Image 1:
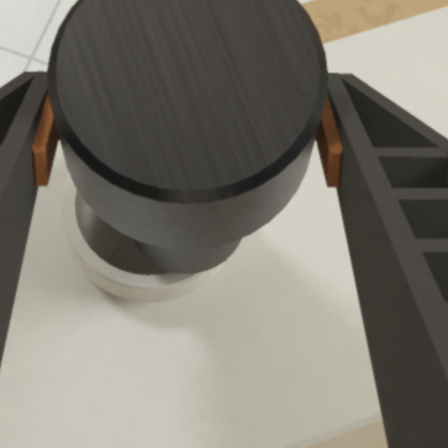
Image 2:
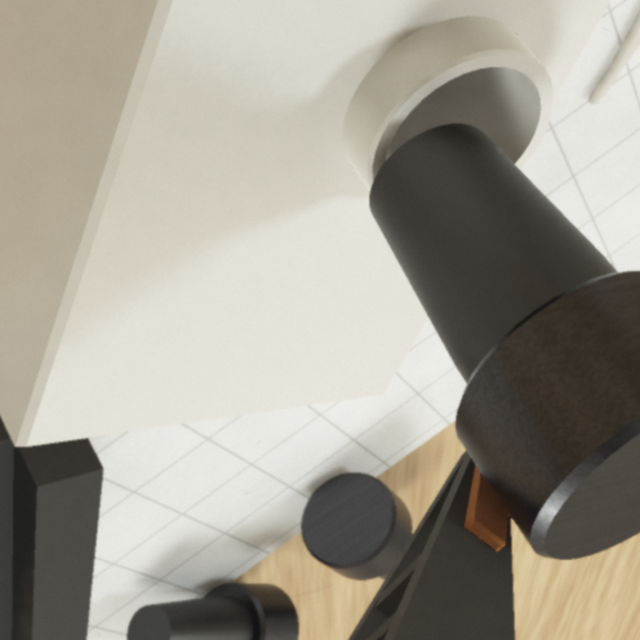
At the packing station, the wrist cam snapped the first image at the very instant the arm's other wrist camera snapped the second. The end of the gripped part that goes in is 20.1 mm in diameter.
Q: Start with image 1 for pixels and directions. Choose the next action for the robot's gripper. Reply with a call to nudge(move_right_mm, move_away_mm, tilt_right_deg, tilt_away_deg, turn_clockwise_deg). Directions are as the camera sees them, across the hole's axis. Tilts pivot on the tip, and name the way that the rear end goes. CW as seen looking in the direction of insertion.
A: nudge(-5.0, 3.1, 0, 0, 0)
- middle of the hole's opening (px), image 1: x=150, y=202
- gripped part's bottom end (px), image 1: x=187, y=217
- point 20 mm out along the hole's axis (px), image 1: x=145, y=147
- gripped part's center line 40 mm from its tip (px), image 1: x=187, y=90
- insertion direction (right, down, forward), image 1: [-0.01, 0.39, 0.92]
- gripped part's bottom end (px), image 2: x=431, y=178
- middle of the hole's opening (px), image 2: x=465, y=140
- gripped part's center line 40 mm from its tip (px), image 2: x=625, y=439
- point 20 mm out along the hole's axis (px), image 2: x=556, y=259
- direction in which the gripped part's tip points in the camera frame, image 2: [-0.55, -0.74, 0.39]
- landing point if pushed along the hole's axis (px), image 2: x=422, y=166
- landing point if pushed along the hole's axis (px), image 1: x=187, y=222
